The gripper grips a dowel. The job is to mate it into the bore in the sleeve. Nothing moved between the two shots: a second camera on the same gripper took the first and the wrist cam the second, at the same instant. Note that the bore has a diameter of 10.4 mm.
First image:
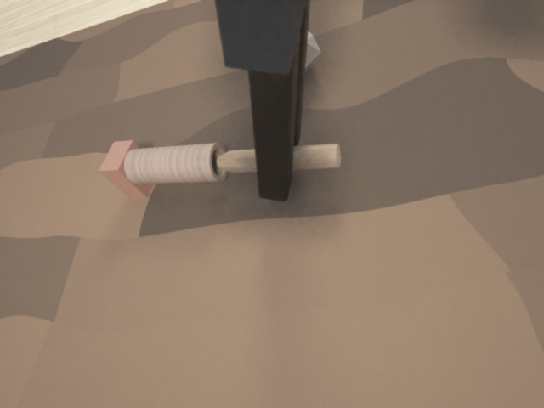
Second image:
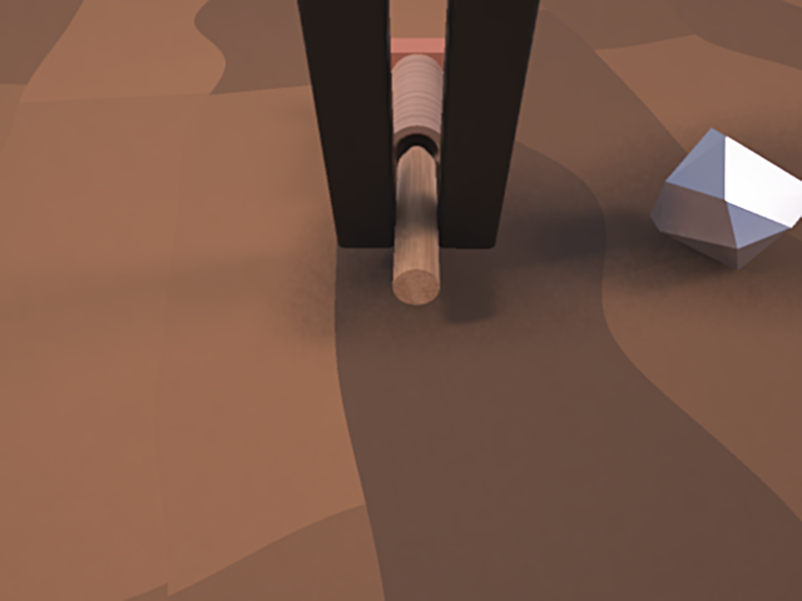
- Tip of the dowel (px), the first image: (219, 162)
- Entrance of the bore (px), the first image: (219, 162)
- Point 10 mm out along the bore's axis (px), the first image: (242, 161)
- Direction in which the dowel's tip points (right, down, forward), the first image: [-0.93, 0.01, 0.36]
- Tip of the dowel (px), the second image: (416, 155)
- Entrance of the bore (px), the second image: (416, 155)
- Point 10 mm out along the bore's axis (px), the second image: (416, 178)
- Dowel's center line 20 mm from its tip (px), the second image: (416, 203)
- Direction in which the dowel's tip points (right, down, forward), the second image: [0.02, -0.67, 0.74]
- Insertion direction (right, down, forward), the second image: [0.02, -0.67, 0.74]
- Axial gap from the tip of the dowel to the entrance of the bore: 0.2 mm
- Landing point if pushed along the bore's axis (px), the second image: (416, 155)
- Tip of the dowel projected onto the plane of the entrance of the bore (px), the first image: (219, 162)
